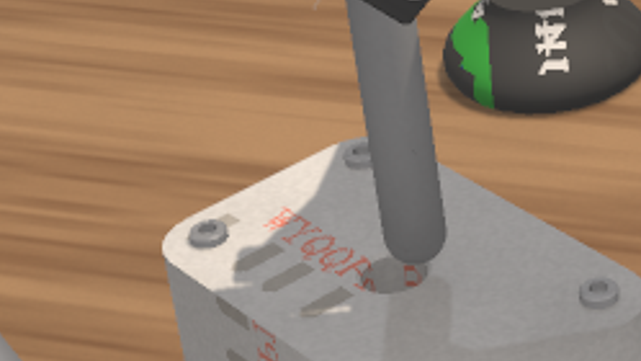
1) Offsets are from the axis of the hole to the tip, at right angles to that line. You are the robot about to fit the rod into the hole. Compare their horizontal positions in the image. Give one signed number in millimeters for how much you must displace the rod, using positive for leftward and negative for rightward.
+2.9 mm

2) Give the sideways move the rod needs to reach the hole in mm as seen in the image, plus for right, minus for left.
-2.9 mm

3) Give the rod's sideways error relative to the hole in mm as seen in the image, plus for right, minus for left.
+2.9 mm

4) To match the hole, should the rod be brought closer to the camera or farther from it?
Farther

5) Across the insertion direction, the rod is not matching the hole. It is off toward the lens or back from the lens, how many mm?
Toward the lens, 2.2 mm.

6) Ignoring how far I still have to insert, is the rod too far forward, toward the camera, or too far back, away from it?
It's too far forward.

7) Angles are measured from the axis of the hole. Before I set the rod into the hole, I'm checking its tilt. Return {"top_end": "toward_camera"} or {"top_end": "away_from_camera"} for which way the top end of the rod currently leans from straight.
{"top_end": "toward_camera"}
